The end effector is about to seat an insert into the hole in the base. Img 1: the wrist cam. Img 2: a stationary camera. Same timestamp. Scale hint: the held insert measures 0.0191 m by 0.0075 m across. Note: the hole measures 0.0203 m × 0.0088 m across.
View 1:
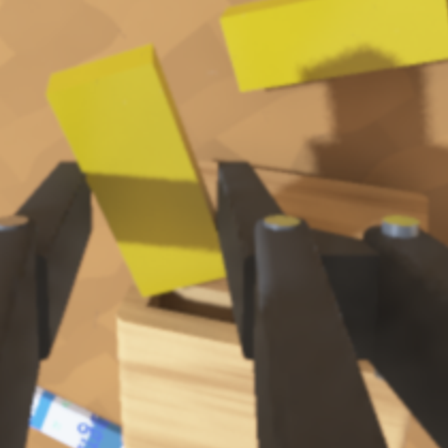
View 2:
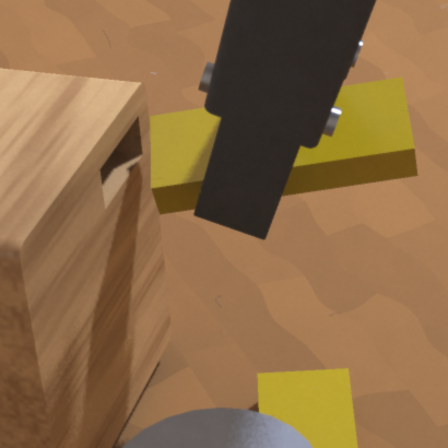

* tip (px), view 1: x=187, y=273
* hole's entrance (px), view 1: x=199, y=302
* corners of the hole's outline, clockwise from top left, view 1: x=158, y=279, x=252, y=297, x=243, y=326, x=145, y=306
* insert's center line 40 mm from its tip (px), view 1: x=118, y=113
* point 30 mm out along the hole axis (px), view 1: x=202, y=179
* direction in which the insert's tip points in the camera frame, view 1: [0.31, 0.78, 0.54]
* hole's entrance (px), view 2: x=122, y=161
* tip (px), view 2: x=154, y=164
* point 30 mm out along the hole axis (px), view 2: x=273, y=179
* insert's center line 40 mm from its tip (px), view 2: x=361, y=133
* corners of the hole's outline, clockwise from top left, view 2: x=138, y=115, x=142, y=154, x=105, y=209, x=99, y=169
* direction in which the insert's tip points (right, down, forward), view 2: [-0.99, 0.15, 0.06]
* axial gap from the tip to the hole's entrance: 0.53 cm
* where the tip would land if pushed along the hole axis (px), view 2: x=129, y=161
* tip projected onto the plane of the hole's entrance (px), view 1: x=186, y=293
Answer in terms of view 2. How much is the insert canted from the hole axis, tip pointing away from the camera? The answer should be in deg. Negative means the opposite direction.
-10
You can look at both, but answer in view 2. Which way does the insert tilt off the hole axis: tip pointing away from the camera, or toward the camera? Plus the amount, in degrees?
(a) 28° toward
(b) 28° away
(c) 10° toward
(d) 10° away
c
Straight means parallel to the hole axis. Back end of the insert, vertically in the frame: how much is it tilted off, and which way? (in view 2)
15°, up
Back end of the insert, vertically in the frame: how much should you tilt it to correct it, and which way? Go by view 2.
15°, down
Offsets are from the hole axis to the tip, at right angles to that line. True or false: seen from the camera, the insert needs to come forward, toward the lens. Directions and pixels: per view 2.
True
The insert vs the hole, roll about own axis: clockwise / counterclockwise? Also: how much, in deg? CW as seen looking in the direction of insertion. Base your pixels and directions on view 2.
counterclockwise, 16°
